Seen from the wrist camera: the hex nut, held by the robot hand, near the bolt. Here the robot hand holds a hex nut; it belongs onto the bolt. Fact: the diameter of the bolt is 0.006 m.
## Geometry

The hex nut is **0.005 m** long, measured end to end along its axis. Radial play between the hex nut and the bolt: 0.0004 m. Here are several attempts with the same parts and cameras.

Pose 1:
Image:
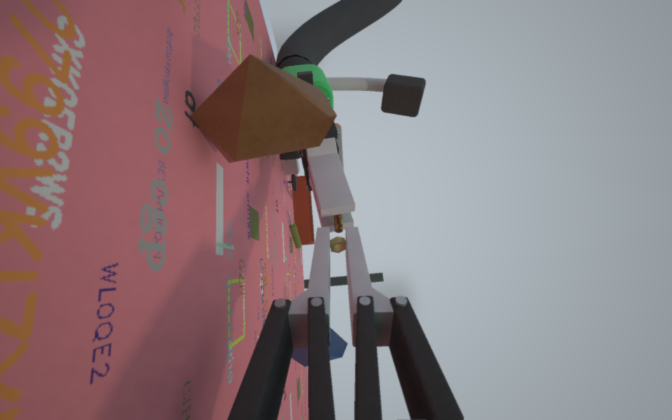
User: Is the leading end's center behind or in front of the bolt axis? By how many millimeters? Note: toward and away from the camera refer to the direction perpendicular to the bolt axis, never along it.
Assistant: 0 mm
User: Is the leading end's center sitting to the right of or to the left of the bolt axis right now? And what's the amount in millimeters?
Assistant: left, 1 mm
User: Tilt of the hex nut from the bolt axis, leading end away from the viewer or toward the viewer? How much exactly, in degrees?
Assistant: away, 6°
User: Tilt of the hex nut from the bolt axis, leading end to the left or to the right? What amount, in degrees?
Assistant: left, 10°
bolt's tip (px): [338, 230]

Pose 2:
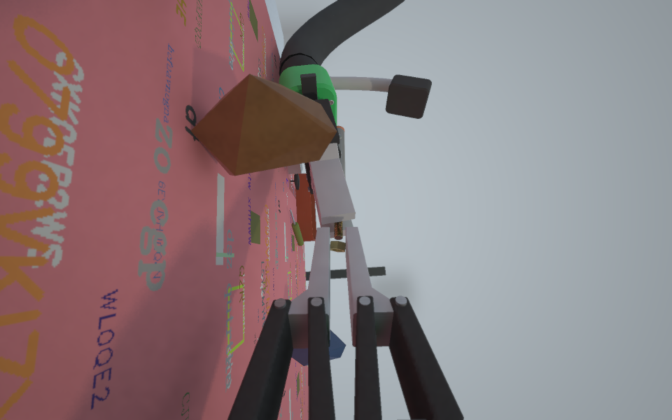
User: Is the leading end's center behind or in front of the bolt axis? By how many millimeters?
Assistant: in front, 4 mm
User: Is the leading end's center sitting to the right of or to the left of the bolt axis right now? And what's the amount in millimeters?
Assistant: 0 mm
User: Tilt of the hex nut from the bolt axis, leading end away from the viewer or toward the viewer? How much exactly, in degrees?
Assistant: toward, 18°
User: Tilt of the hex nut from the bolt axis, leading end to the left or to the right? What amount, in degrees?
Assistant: right, 8°
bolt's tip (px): [338, 238]

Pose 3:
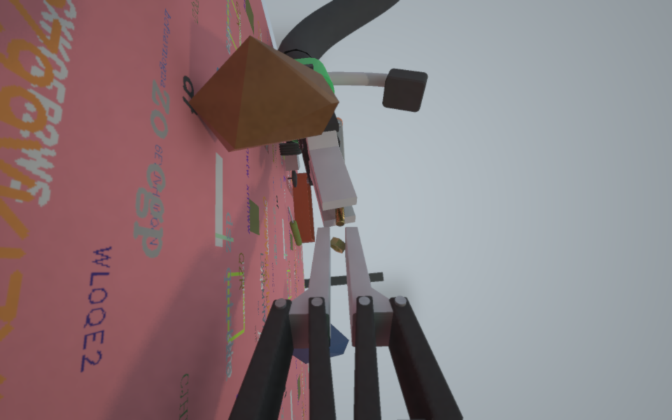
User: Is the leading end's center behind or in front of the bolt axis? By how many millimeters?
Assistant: behind, 6 mm
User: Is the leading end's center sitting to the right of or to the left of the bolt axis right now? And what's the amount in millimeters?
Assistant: left, 1 mm
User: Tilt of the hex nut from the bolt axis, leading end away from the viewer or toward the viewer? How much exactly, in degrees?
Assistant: toward, 9°
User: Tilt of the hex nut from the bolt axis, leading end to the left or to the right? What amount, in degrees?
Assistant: right, 33°
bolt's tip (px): [340, 224]

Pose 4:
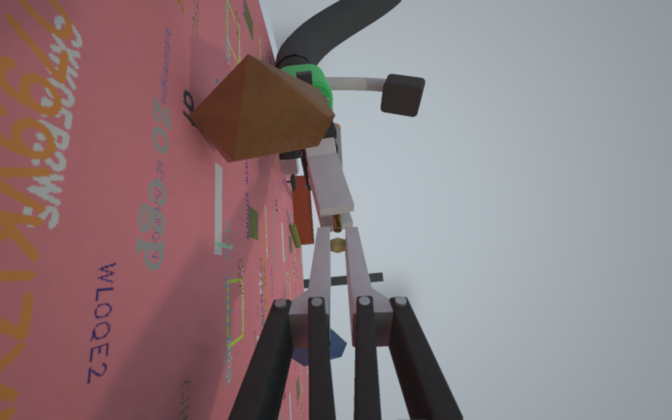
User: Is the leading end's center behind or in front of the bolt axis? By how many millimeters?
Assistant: 0 mm
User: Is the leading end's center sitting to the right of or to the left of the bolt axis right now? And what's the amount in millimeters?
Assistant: 0 mm
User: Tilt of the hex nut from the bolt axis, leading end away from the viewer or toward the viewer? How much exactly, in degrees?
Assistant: 0°
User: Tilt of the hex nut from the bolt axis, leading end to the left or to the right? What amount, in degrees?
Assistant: 0°
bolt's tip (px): [337, 230]
